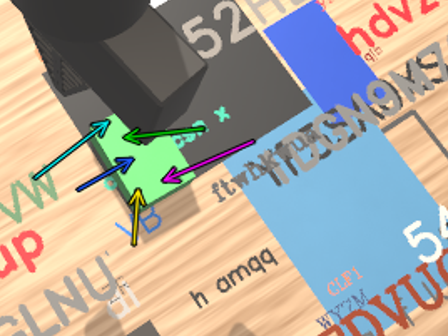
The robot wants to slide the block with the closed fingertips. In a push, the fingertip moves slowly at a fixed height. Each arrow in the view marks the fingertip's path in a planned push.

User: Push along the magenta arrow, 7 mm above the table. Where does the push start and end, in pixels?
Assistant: From (253, 141) to (164, 180)

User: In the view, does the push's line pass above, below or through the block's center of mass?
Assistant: Below it

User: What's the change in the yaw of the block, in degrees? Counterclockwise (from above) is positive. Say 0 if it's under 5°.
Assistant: -29
